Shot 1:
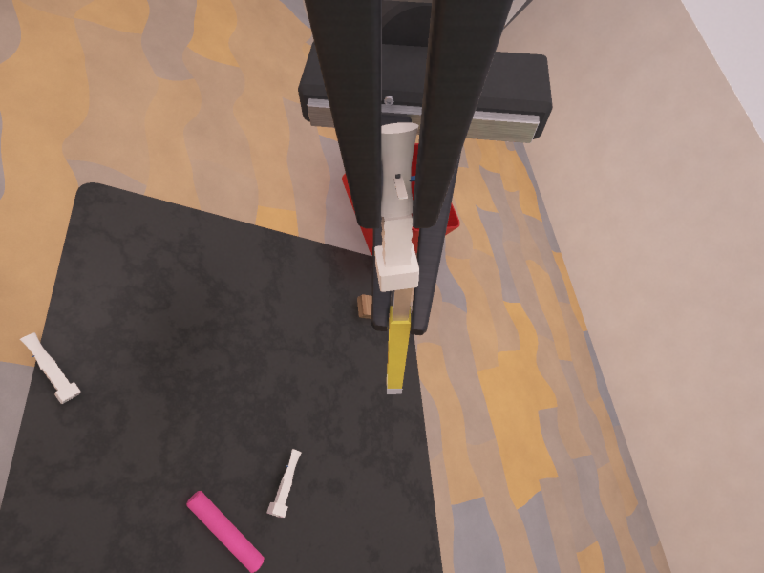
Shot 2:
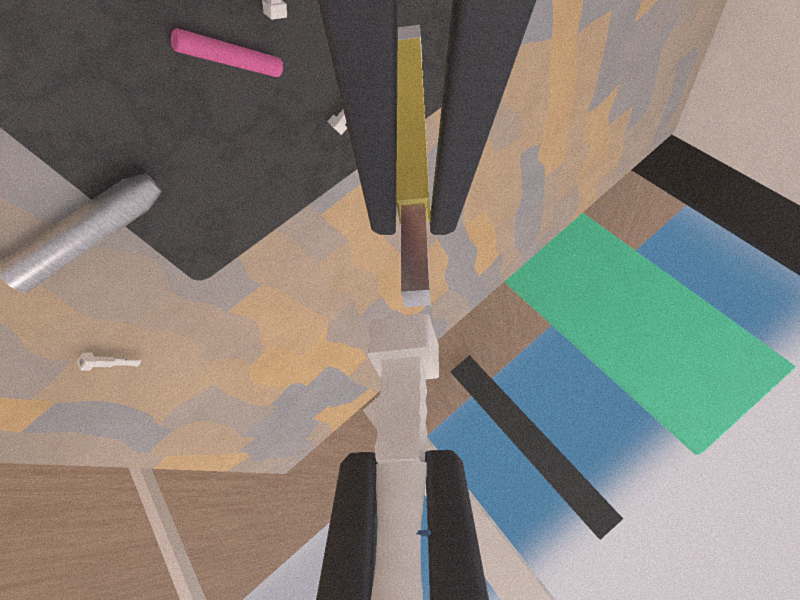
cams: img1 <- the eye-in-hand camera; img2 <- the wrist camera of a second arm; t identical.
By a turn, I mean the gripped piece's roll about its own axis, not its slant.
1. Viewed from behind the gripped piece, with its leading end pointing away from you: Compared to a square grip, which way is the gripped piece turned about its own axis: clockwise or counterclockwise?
counterclockwise
